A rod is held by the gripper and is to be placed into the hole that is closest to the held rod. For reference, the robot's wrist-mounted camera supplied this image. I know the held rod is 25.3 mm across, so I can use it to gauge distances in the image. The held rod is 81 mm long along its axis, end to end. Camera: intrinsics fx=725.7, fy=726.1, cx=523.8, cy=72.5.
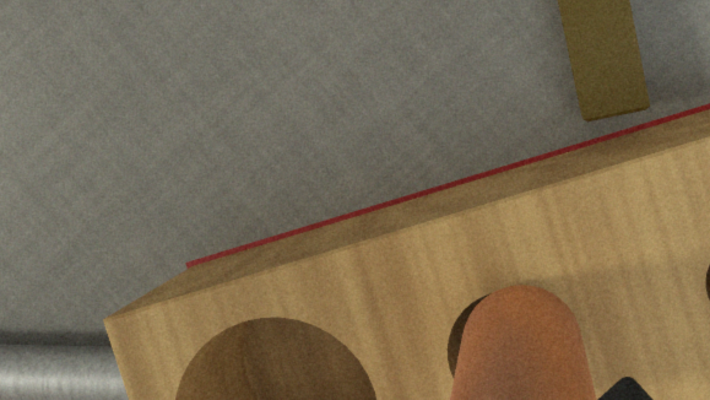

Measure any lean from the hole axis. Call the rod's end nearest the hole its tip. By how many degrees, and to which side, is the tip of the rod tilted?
3° to the left
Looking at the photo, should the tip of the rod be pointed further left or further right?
It should be pointed further right.
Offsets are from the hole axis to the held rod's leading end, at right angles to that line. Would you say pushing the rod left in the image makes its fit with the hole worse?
No
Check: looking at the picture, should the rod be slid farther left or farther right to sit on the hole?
Farther left
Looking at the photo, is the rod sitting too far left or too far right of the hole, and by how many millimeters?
Too far right, 2.4 mm
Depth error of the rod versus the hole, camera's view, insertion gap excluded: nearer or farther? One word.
nearer
